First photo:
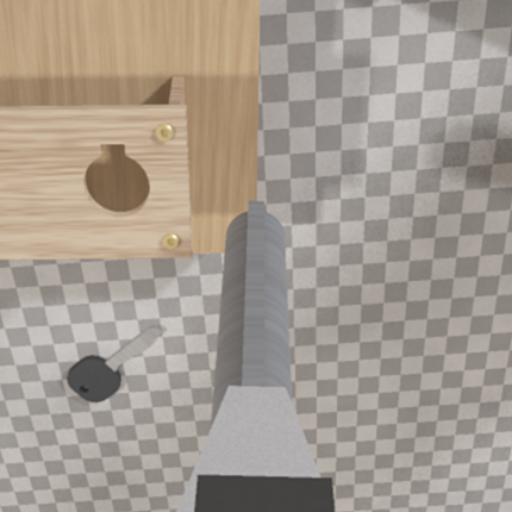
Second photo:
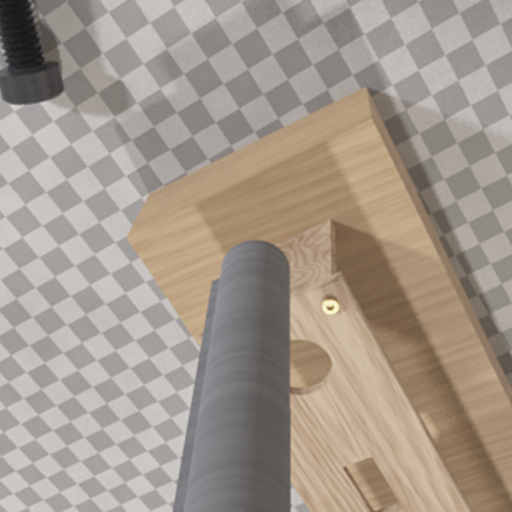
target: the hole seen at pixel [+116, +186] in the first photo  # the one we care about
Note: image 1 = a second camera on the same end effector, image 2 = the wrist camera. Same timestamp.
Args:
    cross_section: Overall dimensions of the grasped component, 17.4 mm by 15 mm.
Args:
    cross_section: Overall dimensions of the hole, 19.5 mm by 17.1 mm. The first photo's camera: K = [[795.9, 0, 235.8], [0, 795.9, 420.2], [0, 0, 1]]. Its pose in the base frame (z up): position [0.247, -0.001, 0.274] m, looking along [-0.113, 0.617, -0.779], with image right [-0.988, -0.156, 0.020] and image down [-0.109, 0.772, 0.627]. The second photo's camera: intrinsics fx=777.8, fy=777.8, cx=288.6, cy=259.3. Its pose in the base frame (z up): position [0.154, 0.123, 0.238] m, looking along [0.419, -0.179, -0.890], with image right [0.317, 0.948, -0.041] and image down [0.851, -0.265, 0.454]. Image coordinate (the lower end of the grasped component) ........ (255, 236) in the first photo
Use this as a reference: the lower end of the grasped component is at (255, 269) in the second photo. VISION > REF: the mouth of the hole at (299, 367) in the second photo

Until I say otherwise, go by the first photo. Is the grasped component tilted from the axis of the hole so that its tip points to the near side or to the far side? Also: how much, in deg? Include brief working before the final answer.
If it were straight, the grasped component would be seen about 26° from end-on
It's seen about 27° from end-on
Its rear end leans 27 - 26 = 1° to the far side, so its tip points to the near side
So: 1° to the near side
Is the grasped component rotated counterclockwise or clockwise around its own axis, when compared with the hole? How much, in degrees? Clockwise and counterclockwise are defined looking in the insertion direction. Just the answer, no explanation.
1° clockwise
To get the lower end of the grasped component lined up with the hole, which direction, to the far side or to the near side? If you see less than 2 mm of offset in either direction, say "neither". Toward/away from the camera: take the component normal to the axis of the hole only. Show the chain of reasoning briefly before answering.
The first photo: tip at (255, 236), hole at (116, 186)
The second photo: tip at (255, 269), hole at (299, 367)
Let g be the gap along the axis, d the offset away from the first photo's camera, and s the offset to the right in the first photo
s ≈ 36.0 mm
In the first photo it looks 2.2 mm out along the axis: 0.4 g + 0.9 d - 0.19 s = 2.2
In the second photo it looks -20.8 mm out along the axis: 0.57 g - 0.33 d - 0.75 s = -20.8
Solving: g = 13.3 mm, d = 4.1 mm
So: Near side
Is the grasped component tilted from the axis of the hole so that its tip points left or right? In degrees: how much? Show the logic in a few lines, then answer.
Tip at (255, 236)
50 mm back along its center line: (253, 351)
If it were straight, that would be at (264, 346)
The difference has a component of 10.9 px left
At about 4.89 px/mm, that's 10.9 / 4.89 = 2.2 mm
Its rear end leans asin(2.2 / 50) = 3° that way, so its tip points right
So: 3° right
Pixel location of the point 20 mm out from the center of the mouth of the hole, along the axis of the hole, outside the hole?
(108, 219)
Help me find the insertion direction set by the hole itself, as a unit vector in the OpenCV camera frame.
[-0.02, -0.63, 0.78]
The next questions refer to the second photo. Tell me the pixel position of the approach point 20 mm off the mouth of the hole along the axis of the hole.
(296, 417)
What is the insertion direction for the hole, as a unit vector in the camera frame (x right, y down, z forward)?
[0.04, -0.45, 0.89]
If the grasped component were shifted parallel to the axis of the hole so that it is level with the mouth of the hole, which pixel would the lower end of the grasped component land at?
(260, 242)
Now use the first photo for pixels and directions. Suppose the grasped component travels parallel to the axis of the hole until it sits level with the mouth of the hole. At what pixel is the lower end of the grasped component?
(253, 214)
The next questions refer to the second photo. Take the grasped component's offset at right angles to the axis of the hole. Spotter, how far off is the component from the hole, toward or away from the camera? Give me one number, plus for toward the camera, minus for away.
+34.1 mm
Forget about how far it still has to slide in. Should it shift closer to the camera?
No
